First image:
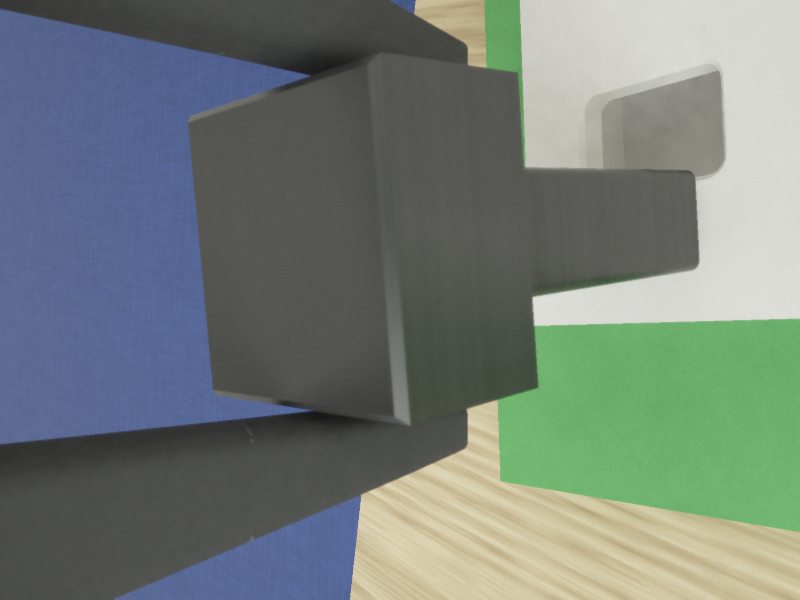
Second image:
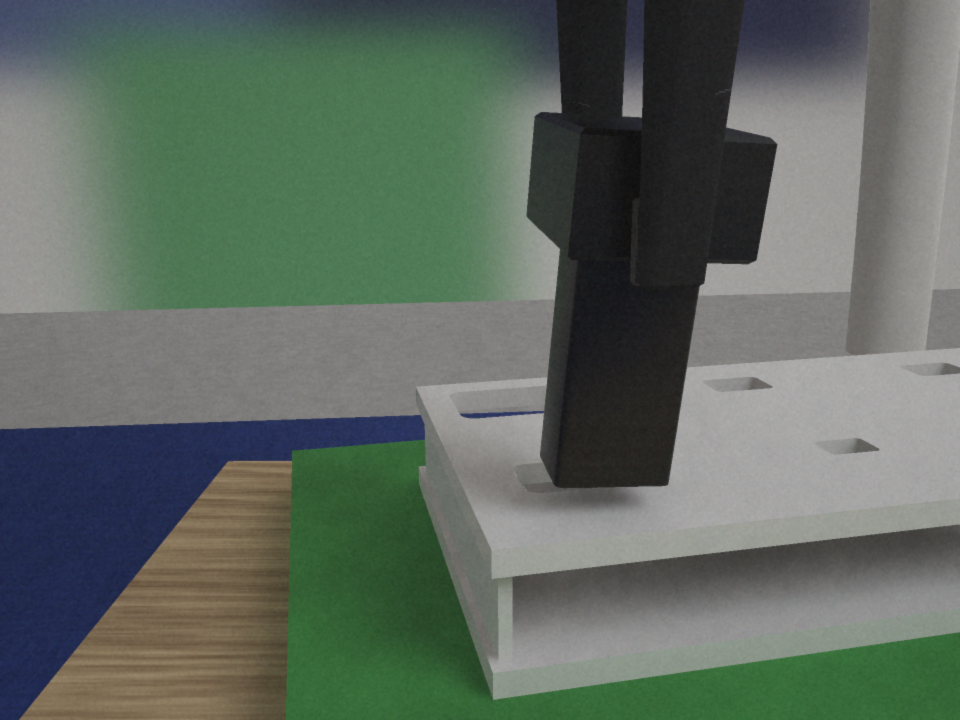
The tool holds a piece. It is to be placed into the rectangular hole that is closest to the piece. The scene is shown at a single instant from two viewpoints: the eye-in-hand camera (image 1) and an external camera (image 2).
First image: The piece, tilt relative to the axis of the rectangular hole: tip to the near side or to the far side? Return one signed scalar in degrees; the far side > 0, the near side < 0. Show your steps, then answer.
Tip at (627, 225)
50 mm back along its center line: (422, 240)
If it were straight, that would be at (404, 202)
The difference has a component of 21.8 px to the near side
At about 5.14 px/mm, that's 21.8 / 5.14 = 4.2 mm
Its rear end leans asin(4.2 / 50) = 5° that way, so its tip points to the far side
=> 5

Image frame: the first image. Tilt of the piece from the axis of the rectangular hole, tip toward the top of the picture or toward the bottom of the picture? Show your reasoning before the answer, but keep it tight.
Tip at (627, 225)
50 mm back along its center line: (422, 240)
If it were straight, that would be at (404, 202)
The difference has a component of 32.4 px toward the bottom of the picture
At about 7.74 px/mm, that's 32.4 / 7.74 = 4.2 mm
Its rear end leans asin(4.2 / 50) = 5° that way, so its tip points toward the top of the picture
=> Up

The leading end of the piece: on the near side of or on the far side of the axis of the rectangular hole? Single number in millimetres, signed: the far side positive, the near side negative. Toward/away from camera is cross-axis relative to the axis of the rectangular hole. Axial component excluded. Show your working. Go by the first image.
The first image: tip at (627, 225), rectangular hole at (646, 131)
The second image: tip at (602, 468), rectangular hole at (576, 471)
Let g be the gap along the axis, d the offset away from the first image's camera, and s the offset downward in the first image
s ≈ 16.3 mm
In the first image it looks -1.5 mm out along the axis: 0.56 g + 0.82 d - 0.08 s = -1.5
In the second image it looks 0.8 mm out along the axis: 0.92 g - 0.01 d - 0.38 s = 0.8
Solving: g = 7.5 mm, d = -5.4 mm
=> -5.4

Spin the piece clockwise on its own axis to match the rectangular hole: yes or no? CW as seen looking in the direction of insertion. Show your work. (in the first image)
Across its tip, its midline runs from (624, 177) to (630, 273)
Matched to the rectangular hole, that would run from (622, 177) to (631, 272)
So it's rolled about 3° clockwise
=> No

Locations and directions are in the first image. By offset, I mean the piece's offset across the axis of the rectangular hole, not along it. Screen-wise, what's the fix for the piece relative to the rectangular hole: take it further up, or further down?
Take it further up on the screen.

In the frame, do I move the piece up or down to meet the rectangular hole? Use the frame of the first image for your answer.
up
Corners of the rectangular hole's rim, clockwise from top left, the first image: (581, 97), (717, 58), (722, 171), (584, 195)
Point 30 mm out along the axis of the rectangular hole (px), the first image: (536, 105)
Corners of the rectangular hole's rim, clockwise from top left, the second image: (510, 462), (617, 452), (645, 481), (530, 492)
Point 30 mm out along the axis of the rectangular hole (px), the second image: (578, 349)
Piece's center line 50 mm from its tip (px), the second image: (631, 241)
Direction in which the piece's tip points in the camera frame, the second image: [-0.06, 0.94, 0.35]
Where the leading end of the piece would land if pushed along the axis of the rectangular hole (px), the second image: (601, 500)
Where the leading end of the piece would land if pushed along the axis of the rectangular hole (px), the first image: (651, 227)

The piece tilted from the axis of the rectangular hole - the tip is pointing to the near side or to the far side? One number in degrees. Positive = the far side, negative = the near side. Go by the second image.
5

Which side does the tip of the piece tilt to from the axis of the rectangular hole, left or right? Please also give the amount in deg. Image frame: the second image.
Left, 5°
